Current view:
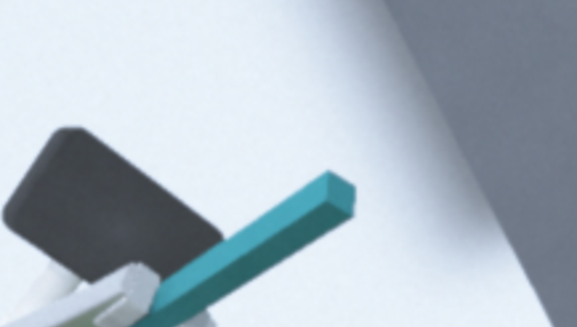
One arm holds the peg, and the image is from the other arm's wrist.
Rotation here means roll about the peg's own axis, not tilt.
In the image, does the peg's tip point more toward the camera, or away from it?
Toward
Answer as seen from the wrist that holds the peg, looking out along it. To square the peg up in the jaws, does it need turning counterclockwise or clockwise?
Counterclockwise
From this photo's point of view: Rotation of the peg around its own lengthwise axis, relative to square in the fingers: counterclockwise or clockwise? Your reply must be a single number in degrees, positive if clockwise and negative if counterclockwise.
-12
